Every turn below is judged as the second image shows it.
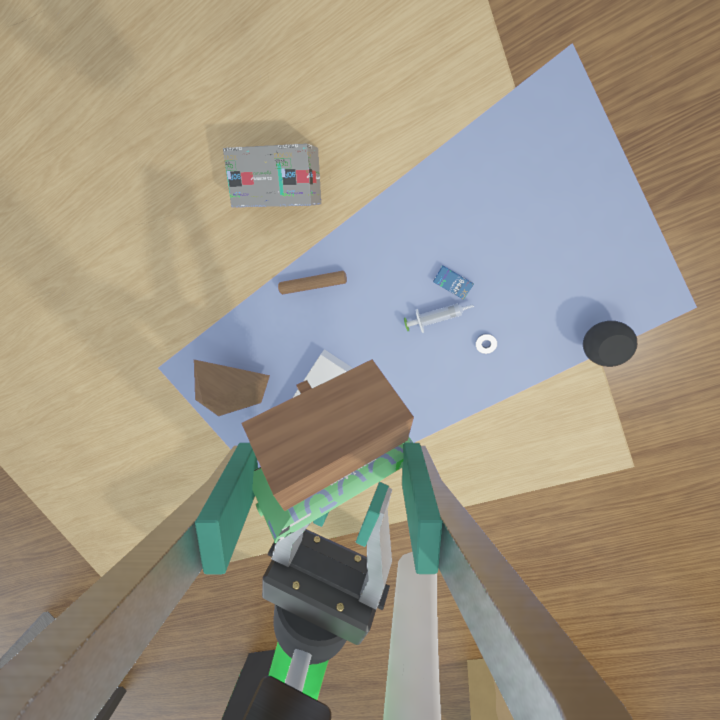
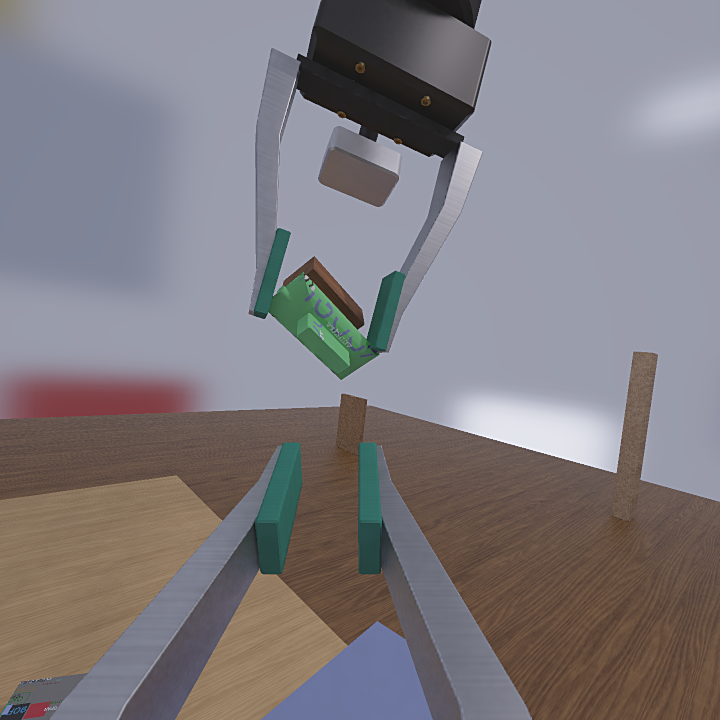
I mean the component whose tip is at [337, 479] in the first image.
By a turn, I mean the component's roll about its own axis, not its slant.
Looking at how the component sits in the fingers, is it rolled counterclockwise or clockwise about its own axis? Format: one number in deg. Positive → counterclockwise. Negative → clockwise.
-30.2
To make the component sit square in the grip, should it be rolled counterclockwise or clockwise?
counterclockwise
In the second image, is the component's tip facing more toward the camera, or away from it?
toward
